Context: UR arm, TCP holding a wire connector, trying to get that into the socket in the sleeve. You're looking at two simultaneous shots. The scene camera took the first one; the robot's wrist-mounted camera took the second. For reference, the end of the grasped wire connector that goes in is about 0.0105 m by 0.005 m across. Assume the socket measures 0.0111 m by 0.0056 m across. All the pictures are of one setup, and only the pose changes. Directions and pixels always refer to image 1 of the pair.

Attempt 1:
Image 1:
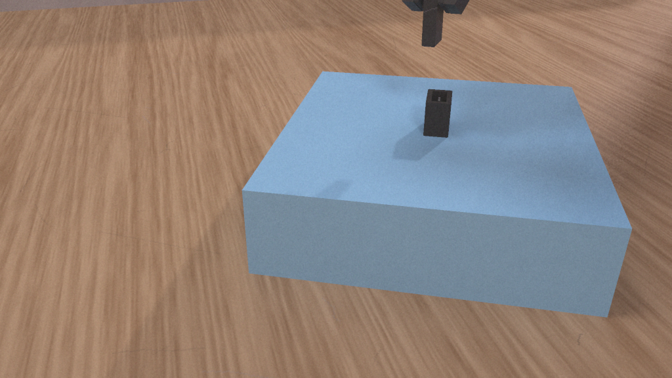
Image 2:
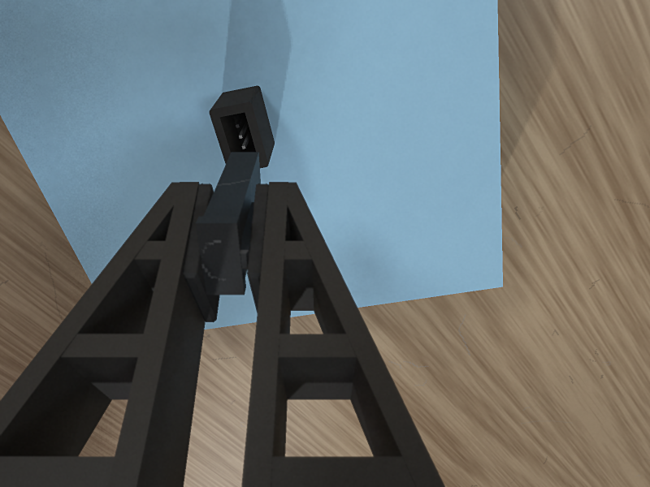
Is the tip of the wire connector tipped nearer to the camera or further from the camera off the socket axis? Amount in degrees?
0°
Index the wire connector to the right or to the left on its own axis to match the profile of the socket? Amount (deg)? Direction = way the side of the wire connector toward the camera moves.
11° right
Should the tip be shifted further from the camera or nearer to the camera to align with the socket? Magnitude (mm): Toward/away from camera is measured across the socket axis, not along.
1.4 mm nearer
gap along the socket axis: 20.1 mm

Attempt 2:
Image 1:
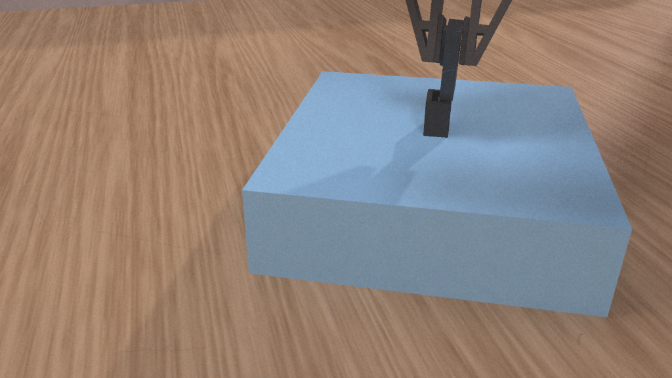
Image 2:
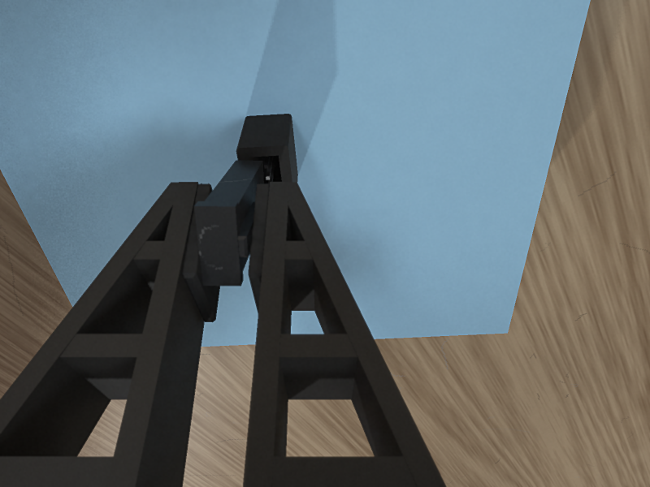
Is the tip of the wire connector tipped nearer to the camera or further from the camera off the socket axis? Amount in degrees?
15° further
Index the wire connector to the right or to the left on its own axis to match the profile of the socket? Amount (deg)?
3° right
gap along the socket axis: 1.5 mm

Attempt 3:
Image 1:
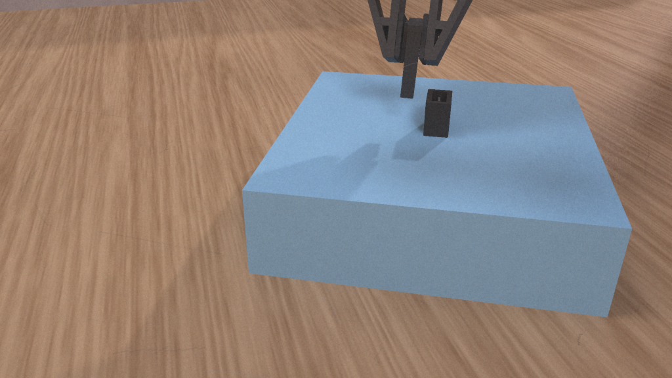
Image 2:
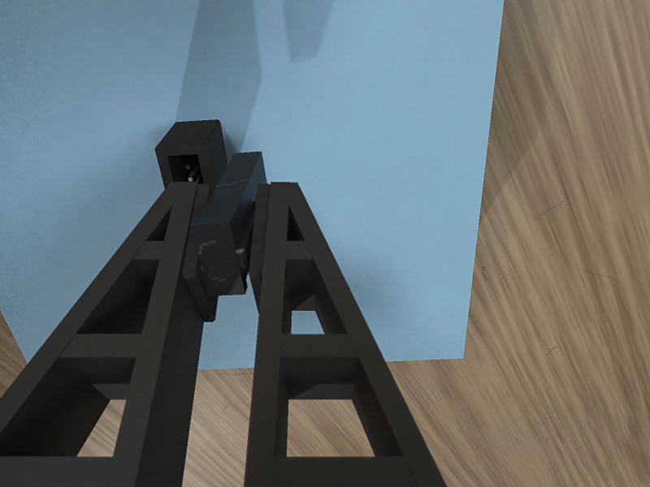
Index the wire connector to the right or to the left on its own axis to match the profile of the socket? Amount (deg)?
2° left
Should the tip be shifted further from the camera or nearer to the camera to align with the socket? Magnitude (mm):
0.1 mm nearer
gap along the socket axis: 0.3 mm

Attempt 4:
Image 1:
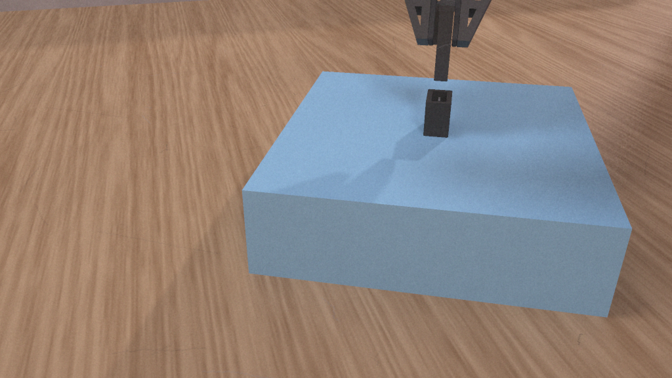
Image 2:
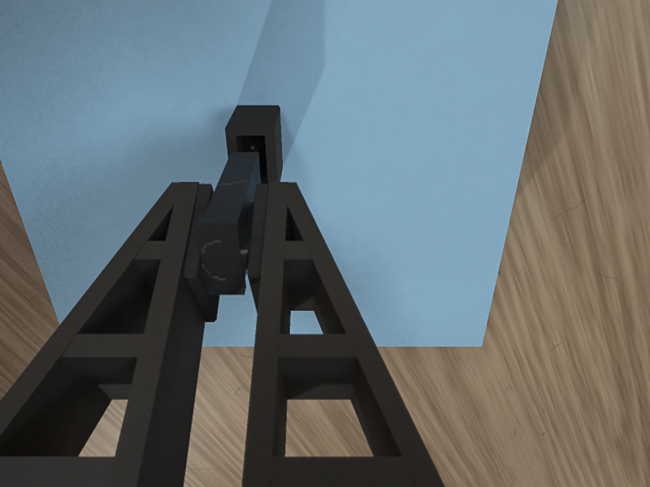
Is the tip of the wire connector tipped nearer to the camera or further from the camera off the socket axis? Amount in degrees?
0°
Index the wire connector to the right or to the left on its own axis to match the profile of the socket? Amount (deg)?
0°
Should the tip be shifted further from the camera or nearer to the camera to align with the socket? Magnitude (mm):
0.0 mm
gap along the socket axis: 7.8 mm

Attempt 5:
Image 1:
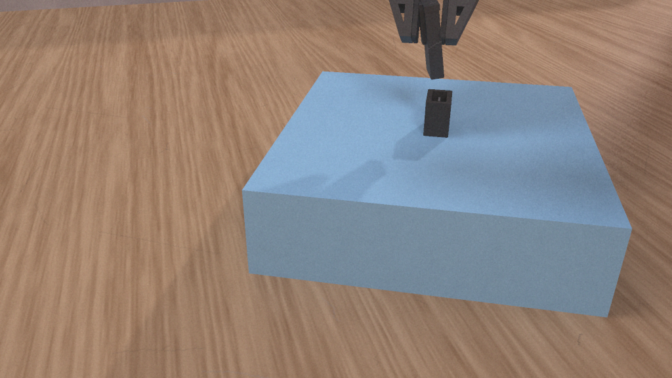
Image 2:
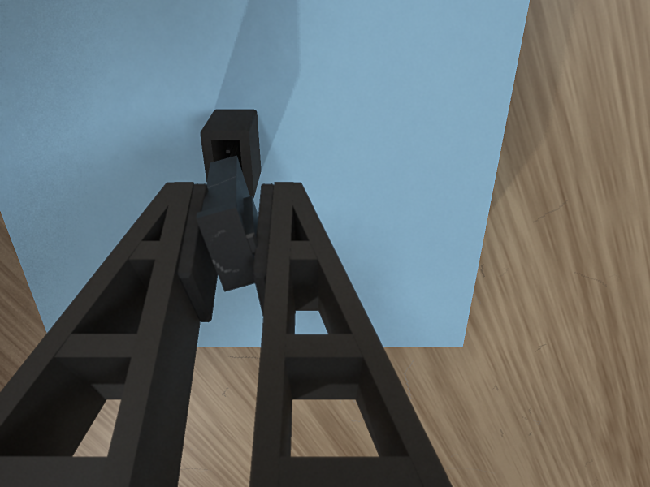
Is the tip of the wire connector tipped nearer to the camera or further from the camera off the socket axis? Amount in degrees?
5° further
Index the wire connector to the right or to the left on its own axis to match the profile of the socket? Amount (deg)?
13° left
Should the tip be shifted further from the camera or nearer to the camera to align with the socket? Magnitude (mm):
0.1 mm nearer
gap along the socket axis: 8.8 mm

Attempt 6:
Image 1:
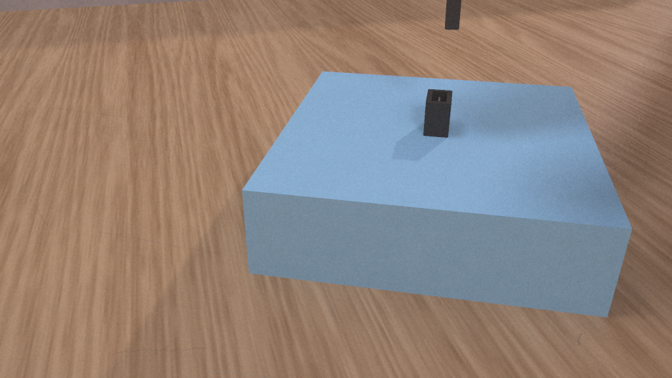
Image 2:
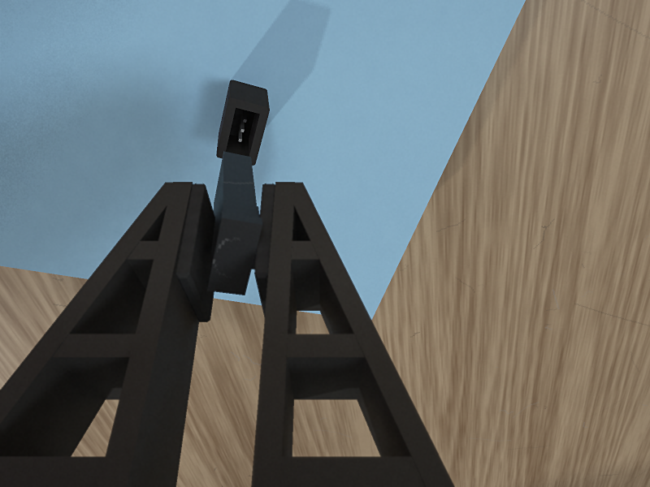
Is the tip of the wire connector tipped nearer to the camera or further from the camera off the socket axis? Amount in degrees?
4° further
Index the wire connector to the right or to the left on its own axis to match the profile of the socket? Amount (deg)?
1° left
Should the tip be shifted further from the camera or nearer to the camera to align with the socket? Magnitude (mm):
1.5 mm further
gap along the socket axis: 27.8 mm
